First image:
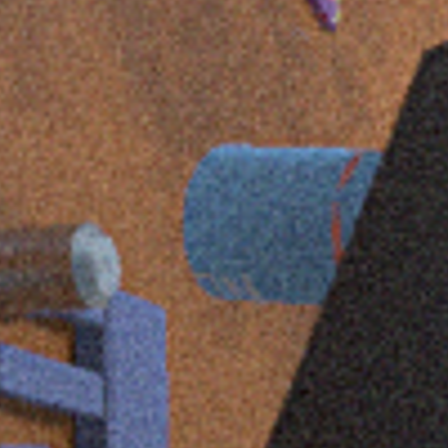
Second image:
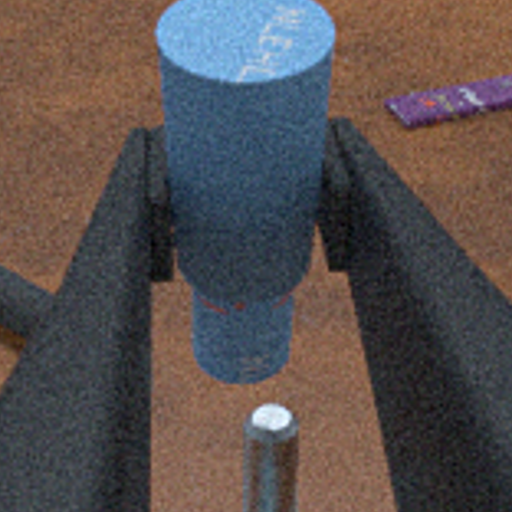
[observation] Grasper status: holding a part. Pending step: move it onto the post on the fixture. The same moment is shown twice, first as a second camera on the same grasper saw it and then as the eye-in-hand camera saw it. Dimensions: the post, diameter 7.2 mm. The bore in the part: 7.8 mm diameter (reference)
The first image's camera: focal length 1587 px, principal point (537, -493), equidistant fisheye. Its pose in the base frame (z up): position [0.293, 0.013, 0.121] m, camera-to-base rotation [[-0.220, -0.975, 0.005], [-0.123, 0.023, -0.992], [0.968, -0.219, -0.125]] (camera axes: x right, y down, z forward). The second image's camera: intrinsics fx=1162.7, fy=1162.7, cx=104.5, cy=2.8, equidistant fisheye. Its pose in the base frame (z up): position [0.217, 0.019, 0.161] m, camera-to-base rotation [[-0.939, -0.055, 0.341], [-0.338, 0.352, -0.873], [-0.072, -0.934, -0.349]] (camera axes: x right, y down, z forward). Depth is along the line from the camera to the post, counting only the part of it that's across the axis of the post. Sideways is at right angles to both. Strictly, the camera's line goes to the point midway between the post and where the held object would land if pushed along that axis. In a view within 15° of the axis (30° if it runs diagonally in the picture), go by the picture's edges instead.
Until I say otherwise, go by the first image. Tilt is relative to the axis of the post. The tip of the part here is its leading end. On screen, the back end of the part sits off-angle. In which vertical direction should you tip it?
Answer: Up

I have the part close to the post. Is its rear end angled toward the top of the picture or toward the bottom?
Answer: Bottom

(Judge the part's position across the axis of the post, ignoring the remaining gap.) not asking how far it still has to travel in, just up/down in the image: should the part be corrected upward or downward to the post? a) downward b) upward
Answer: a

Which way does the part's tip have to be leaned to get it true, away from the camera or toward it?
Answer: Toward

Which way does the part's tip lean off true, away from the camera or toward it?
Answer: Away

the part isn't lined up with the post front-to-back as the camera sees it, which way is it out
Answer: forward, toward the camera

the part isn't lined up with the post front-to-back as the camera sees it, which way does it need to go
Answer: back, away from the camera
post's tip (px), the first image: (105, 265)
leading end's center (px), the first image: (221, 222)
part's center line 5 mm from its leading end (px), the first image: (279, 225)
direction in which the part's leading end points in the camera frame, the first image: [-0.94, 0.14, 0.30]
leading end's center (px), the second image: (241, 349)
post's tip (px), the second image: (271, 417)
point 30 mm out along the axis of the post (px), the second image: (271, 220)
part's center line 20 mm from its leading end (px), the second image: (243, 230)
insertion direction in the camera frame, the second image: [0.07, 0.93, 0.35]
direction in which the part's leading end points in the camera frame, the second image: [0.06, 0.85, 0.52]
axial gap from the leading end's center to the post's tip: 11.5 mm
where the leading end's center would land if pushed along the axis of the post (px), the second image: (242, 419)
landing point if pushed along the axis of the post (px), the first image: (87, 232)
